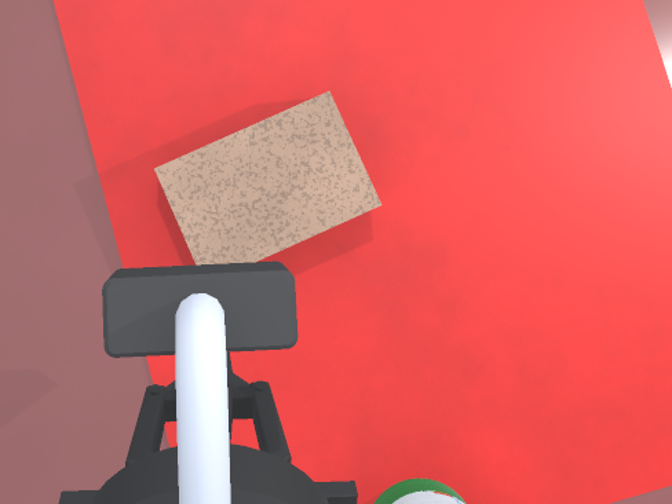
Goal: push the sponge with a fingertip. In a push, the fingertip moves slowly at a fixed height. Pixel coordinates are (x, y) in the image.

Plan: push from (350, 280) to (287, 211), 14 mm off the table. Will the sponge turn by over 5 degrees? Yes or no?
No
